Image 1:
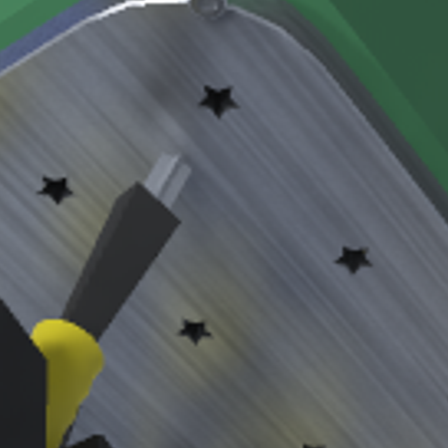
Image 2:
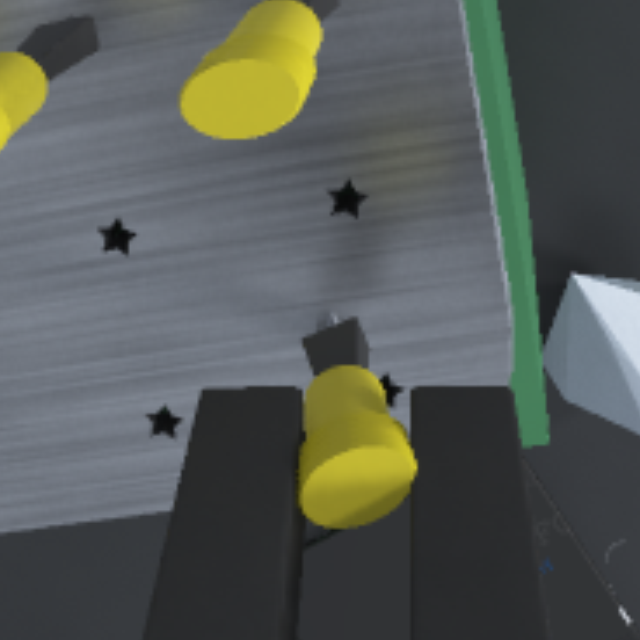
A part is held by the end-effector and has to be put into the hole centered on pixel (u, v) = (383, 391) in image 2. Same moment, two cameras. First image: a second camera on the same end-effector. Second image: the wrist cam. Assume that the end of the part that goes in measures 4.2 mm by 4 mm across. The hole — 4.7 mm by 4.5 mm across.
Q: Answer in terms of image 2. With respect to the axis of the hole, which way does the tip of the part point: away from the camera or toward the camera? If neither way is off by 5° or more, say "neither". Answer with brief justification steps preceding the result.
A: If it were straight, the part would be seen about 23° from end-on
It's seen about 13° from end-on
Its rear end leans 23 - 13 = 10° toward the camera, so its tip points away from the camera
Answer: Away

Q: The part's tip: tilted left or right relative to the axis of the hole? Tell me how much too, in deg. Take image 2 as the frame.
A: Left, 5°

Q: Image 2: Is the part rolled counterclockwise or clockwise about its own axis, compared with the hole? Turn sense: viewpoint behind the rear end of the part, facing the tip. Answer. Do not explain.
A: Counterclockwise

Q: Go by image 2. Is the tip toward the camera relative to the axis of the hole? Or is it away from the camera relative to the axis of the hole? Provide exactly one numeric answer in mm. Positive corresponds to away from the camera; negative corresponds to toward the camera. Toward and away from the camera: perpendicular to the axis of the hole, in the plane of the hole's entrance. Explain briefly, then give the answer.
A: Image 2: tip at (332, 326), hole at (383, 391)
Image 1: tip at (175, 164), hole at (218, 101)
Let g be the gap along the axis, d the offset away from image 2's camera, and s the offset to the right in image 2
s ≈ -7.9 mm
In image 2 it looks -7.3 mm out along the axis: 0.42 g + 0.91 d + 0.04 s = -7.3
In image 1 it looks 8.7 mm out along the axis: 0.59 g - 0.35 d - 0.73 s = 8.7
Solving: g = 0.3 mm, d = -7.8 mm
Answer: -7.8
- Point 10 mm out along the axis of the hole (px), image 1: (208, 151)
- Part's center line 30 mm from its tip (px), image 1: (86, 317)
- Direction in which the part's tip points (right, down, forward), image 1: [0.38, -0.70, 0.61]
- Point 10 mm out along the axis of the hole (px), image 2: (379, 425)
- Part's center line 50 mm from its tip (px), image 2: (350, 444)
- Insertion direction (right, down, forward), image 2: [0.04, -0.46, 0.89]
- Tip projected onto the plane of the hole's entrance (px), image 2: (333, 324)
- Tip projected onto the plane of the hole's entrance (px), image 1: (176, 162)
